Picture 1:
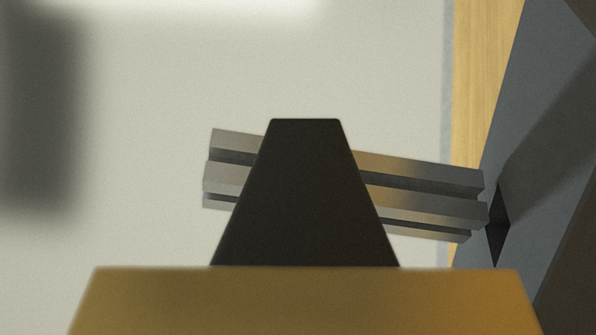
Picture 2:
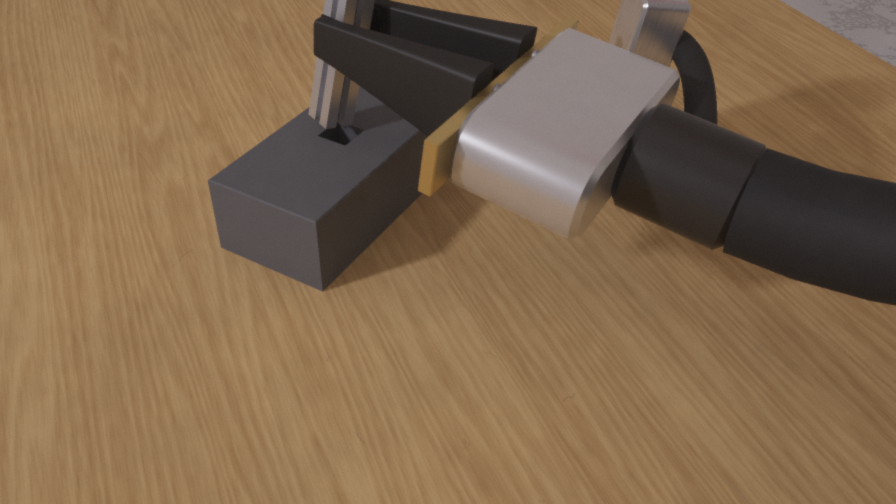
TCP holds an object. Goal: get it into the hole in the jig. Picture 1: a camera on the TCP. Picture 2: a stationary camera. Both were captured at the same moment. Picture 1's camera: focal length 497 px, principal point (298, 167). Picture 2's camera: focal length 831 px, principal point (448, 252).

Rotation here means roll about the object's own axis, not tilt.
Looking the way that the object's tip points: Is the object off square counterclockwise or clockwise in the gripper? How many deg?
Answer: Clockwise, 21°

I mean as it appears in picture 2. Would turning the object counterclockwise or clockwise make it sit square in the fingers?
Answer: Counterclockwise

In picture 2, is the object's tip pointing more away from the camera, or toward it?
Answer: Away

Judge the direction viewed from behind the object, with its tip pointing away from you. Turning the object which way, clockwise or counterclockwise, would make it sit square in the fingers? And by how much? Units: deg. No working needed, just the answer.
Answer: Counterclockwise, 21°

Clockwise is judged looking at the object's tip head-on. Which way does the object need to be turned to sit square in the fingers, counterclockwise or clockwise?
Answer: Clockwise
